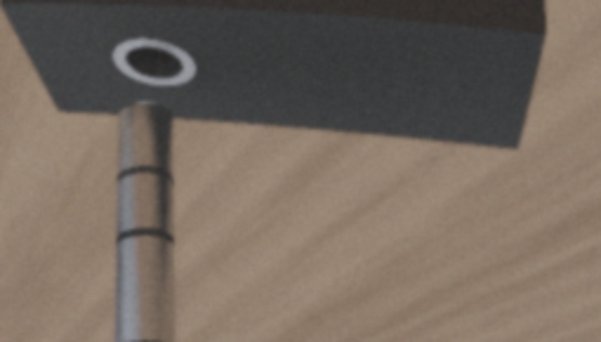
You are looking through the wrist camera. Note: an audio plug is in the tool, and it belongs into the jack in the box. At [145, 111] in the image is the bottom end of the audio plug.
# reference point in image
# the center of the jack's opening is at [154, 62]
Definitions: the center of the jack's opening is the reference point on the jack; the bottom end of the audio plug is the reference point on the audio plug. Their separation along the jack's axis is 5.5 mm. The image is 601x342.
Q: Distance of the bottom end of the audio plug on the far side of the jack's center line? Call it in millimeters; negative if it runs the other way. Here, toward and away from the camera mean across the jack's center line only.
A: +2.1

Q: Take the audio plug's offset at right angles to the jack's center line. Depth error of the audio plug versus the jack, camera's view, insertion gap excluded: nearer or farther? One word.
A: farther

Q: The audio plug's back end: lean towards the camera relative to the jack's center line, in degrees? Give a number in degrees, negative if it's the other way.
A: +5

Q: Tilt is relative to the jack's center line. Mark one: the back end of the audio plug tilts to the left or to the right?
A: right

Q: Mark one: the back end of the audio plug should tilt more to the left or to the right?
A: left

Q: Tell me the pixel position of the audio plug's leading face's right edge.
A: [164, 113]

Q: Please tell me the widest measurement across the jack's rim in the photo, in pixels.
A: 59 px

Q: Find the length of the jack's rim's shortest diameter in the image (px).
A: 31 px

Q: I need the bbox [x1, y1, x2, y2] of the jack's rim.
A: [125, 45, 183, 78]

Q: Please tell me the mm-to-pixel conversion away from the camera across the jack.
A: 4.5

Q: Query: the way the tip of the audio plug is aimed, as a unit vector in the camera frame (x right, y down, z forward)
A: [0.00, -0.93, 0.36]

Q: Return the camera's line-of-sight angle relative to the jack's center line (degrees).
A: 58 degrees

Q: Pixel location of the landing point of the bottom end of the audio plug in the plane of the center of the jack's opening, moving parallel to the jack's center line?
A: [154, 72]

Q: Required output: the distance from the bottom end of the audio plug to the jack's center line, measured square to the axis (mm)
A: 2.1 mm
